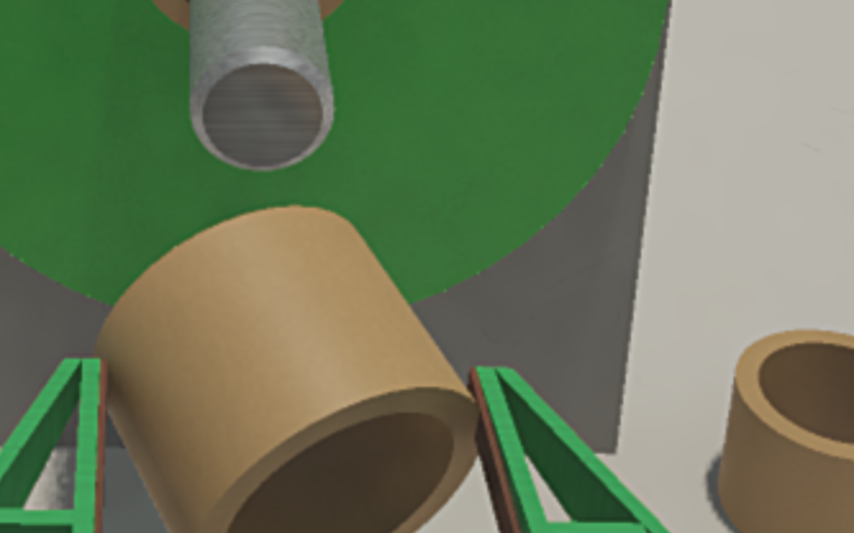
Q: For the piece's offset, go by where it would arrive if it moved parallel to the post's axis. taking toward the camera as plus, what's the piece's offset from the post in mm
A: -12.6 mm
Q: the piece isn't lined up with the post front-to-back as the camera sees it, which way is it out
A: back, away from the camera
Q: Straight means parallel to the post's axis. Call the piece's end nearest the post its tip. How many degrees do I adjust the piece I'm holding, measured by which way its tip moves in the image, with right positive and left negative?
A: 24.3°
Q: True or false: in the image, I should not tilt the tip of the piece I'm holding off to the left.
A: True
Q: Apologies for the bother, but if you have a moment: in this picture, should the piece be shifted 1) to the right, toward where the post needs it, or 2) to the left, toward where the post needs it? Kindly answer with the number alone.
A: 1
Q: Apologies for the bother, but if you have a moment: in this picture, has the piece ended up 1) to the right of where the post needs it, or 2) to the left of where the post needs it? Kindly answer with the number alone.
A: 2
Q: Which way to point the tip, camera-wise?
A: Away from the camera.
